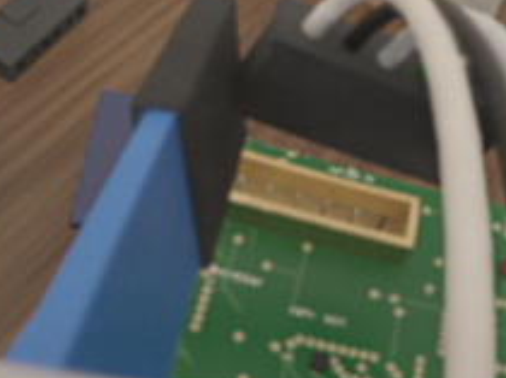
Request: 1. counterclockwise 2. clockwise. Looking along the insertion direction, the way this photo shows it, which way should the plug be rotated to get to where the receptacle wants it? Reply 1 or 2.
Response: 2
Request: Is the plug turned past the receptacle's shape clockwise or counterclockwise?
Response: counterclockwise
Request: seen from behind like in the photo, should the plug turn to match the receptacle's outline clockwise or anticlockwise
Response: clockwise
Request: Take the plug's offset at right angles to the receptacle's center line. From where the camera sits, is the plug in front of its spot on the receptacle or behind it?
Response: in front
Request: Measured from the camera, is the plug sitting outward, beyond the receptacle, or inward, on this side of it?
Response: Inward
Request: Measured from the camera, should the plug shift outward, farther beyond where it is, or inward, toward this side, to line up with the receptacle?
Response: Outward
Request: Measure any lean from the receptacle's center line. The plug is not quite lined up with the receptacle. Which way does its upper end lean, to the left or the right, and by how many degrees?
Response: To the right, 17.0°
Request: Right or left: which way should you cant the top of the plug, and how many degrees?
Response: Left, 17.0 degrees
